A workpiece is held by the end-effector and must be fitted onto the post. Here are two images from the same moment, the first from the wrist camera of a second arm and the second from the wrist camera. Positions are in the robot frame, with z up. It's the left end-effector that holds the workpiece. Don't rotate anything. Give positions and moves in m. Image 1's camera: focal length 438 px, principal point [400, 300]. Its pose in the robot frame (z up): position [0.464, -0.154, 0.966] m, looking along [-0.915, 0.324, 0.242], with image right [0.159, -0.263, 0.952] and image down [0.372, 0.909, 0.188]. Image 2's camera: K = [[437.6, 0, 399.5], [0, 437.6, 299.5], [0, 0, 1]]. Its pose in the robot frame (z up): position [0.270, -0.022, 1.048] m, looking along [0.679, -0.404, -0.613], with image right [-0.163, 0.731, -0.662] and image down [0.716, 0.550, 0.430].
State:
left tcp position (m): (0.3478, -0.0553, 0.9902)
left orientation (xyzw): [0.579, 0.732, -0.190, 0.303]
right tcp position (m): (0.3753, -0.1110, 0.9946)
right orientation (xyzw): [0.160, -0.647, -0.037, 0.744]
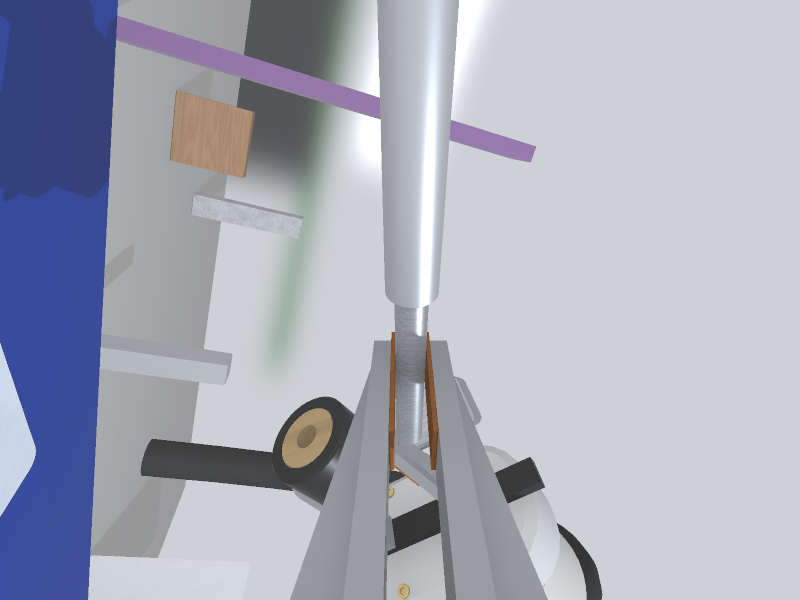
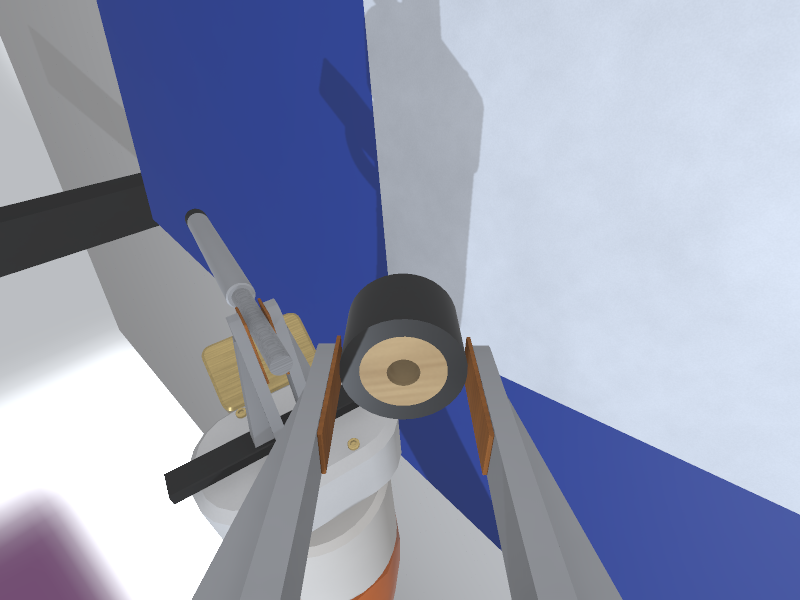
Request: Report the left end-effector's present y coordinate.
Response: -0.0553
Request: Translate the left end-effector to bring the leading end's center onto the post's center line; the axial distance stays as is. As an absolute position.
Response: (0.3634, -0.0599, 1.0188)
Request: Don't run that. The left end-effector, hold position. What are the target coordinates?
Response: (0.3478, -0.0553, 0.9902)
